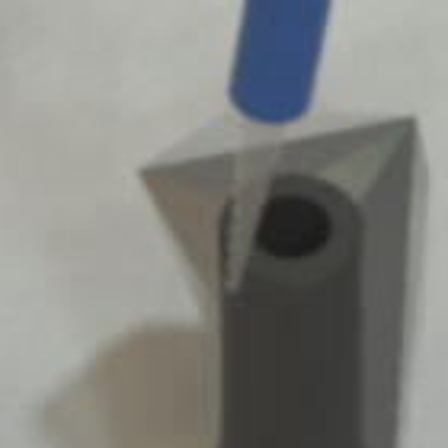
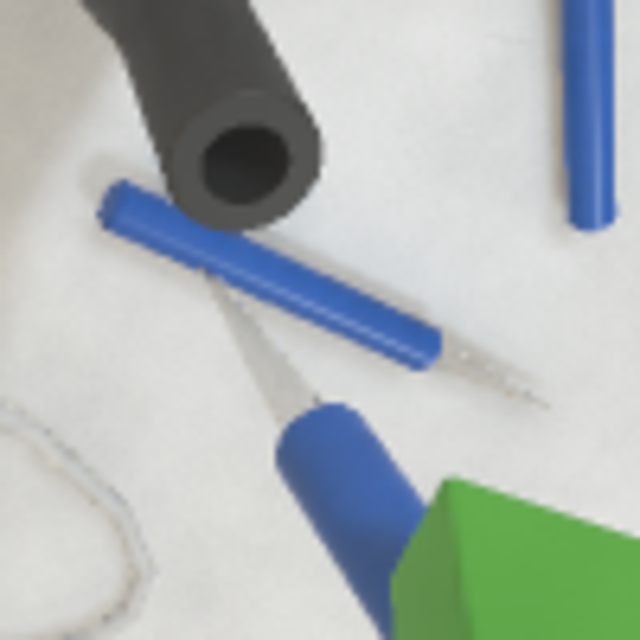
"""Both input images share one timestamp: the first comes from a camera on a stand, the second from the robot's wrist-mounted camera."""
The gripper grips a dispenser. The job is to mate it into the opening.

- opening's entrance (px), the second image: (245, 164)
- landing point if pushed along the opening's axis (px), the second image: (201, 262)
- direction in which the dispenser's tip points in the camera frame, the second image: [-0.40, -0.56, 0.73]

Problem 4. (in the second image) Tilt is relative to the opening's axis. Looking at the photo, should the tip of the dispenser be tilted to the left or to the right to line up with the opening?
To the right.

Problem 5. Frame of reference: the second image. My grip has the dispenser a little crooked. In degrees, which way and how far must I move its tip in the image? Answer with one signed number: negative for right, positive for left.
-8°

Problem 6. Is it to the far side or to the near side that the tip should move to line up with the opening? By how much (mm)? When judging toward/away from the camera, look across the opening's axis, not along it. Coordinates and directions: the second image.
near side, 8.6 mm

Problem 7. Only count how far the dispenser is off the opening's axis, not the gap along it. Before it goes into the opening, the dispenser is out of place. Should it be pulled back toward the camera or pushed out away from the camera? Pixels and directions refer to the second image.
Pulled back
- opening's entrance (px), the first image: (291, 227)
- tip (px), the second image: (204, 270)
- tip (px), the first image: (232, 288)
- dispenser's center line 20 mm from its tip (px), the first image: (256, 163)
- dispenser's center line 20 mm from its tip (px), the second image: (276, 378)
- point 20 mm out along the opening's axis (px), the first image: (290, 102)
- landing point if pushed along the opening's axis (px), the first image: (232, 297)
